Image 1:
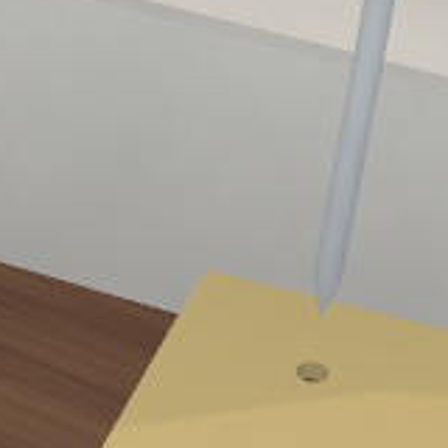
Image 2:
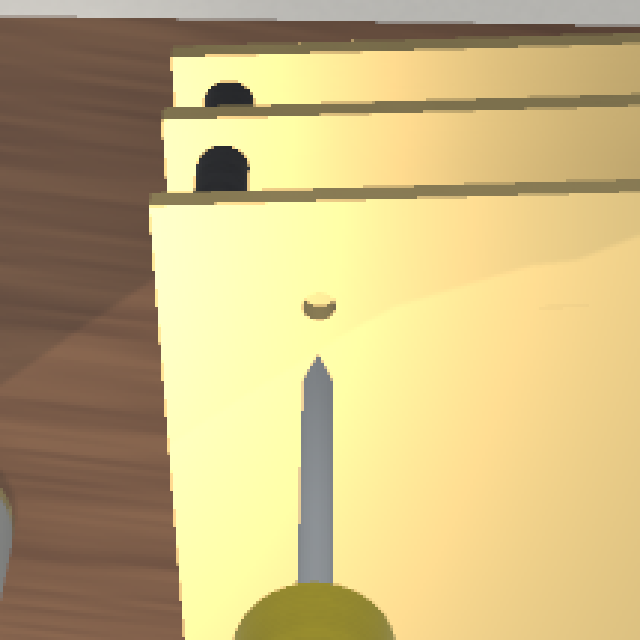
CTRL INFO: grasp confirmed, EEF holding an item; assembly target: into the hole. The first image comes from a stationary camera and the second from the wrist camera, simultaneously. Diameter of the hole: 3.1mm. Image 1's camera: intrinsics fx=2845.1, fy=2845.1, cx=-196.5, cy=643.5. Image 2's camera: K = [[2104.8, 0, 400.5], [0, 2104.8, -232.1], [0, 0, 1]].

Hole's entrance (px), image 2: (319, 306)

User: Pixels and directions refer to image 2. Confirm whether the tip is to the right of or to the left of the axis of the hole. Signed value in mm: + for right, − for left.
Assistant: 0
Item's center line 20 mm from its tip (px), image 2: (316, 497)
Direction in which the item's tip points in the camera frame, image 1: [-0.05, 0.79, 0.62]

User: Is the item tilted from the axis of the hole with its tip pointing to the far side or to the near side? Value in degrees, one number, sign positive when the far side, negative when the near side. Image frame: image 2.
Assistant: +8
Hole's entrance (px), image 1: (312, 372)
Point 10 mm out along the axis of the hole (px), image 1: (324, 288)
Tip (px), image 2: (318, 357)
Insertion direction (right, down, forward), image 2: [-0.02, -0.40, 0.92]
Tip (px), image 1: (320, 313)
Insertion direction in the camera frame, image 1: [0.01, 0.71, 0.70]
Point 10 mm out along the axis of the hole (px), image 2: (317, 380)

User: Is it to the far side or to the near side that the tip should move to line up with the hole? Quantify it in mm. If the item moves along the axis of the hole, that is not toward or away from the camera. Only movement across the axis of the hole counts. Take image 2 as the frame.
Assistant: 0 mm
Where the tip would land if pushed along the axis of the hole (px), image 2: (319, 306)
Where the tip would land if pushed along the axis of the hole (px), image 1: (312, 372)
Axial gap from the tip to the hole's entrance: 7 mm
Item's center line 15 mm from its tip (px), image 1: (347, 171)

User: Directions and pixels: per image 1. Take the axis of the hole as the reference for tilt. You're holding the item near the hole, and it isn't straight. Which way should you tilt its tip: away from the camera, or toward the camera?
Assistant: away

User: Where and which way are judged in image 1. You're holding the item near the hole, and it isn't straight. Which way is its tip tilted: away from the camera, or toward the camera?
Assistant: toward
